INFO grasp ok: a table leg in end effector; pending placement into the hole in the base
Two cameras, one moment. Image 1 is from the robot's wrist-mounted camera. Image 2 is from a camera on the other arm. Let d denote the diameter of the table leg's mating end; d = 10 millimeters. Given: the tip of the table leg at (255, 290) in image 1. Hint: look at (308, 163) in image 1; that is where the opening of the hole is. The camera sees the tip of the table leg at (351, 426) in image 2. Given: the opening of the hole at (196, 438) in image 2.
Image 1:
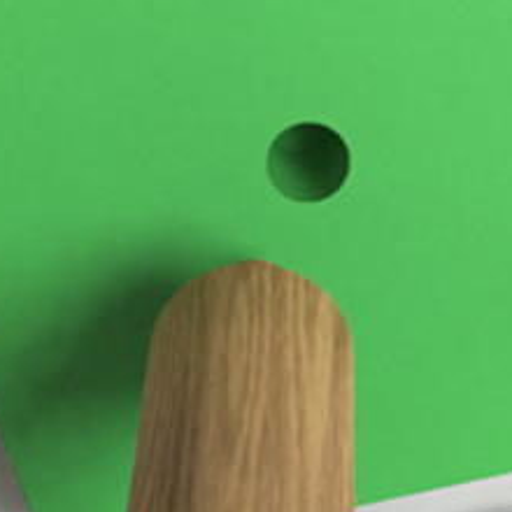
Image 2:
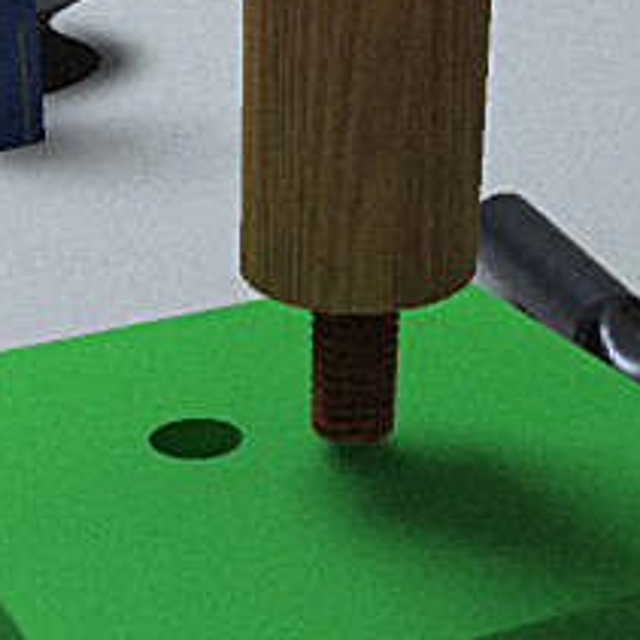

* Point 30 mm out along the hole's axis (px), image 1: (319, 255)
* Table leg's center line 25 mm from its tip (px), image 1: (250, 376)
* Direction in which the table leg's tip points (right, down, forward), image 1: [0.04, -0.53, 0.85]
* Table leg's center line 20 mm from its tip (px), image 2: (357, 261)
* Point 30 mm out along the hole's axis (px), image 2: (188, 188)
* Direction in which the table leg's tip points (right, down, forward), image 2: [0.04, 0.81, 0.59]
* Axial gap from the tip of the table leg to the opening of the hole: 0.29 cm
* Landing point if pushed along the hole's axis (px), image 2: (351, 449)
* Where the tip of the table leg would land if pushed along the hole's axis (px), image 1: (255, 281)

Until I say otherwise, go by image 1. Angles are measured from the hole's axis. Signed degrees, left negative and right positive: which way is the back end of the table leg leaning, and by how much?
-2°

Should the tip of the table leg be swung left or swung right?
It should be swung left.

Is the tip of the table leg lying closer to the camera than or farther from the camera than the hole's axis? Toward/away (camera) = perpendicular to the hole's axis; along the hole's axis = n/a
Farther

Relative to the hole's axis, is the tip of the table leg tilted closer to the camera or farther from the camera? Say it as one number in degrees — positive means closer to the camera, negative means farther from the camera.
0

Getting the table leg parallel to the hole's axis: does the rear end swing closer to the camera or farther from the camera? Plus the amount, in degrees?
0°
